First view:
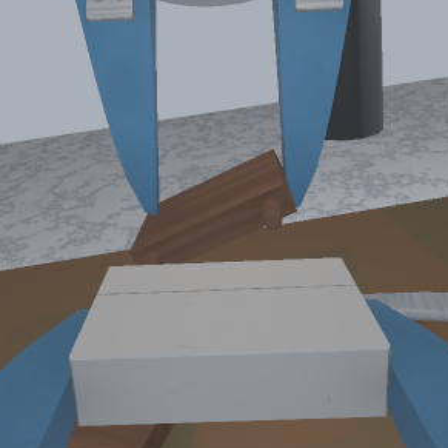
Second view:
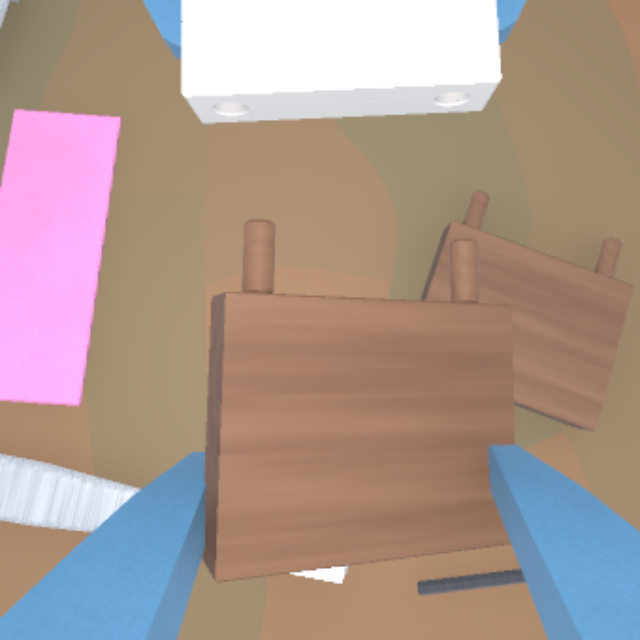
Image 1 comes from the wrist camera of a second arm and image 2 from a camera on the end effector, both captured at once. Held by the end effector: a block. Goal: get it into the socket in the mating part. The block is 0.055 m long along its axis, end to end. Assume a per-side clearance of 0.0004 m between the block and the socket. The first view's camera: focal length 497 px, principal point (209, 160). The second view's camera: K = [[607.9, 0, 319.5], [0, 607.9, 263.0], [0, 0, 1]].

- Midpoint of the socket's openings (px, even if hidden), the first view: (225, 288)
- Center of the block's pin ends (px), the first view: (209, 250)
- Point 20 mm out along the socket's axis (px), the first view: (224, 253)
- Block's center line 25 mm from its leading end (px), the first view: (213, 217)
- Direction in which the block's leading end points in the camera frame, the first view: [-0.05, 0.27, -0.96]
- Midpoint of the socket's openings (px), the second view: (340, 104)
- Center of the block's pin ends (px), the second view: (368, 231)
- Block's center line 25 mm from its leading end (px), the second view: (368, 371)
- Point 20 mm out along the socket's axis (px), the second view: (344, 210)
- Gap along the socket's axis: 23.9 mm
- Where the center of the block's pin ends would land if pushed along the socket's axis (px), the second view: (363, 104)
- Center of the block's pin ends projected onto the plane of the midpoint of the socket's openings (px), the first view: (208, 291)
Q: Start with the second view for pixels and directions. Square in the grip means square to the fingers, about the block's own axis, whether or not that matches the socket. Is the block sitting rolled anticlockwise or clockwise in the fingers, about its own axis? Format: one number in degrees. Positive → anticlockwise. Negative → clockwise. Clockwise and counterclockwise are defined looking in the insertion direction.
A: -24
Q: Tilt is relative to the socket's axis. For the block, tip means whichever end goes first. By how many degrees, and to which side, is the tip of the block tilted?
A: 3° to the right
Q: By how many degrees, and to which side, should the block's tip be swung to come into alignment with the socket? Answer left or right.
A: 3 degrees, left
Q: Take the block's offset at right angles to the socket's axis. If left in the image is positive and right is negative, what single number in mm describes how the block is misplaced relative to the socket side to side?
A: -4.3 mm
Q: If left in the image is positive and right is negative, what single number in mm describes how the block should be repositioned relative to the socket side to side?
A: +4.3 mm
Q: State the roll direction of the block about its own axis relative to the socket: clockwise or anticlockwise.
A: Clockwise
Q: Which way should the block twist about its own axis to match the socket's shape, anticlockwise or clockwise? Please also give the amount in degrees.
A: 24 degrees anticlockwise
